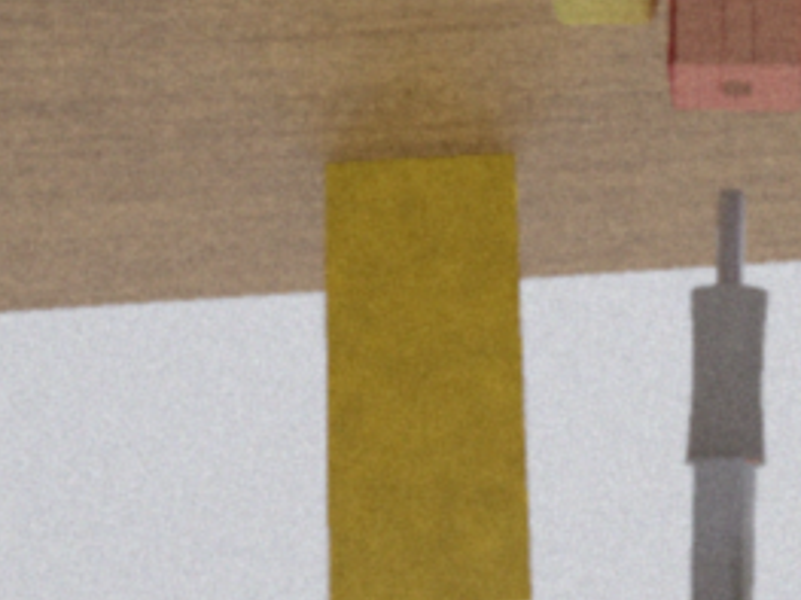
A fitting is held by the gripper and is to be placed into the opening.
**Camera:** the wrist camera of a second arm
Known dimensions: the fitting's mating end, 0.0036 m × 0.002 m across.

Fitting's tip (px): (731, 193)
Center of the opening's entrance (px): (736, 88)
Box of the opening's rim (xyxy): [720, 81, 752, 96]
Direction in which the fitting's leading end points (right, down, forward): [0.01, -0.95, 0.33]
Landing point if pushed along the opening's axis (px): (733, 93)
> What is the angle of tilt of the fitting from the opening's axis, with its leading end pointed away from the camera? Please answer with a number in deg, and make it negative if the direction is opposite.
-0.4
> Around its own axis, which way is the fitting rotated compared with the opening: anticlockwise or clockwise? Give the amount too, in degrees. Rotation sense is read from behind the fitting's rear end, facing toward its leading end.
Unclear from this view: somewhere between 9.0° clockwise and 22.0° anticlockwise. I'd look again from closer, or from another side.
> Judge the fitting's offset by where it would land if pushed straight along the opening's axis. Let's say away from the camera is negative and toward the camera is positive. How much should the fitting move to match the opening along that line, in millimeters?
+1 mm
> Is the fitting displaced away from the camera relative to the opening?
Yes
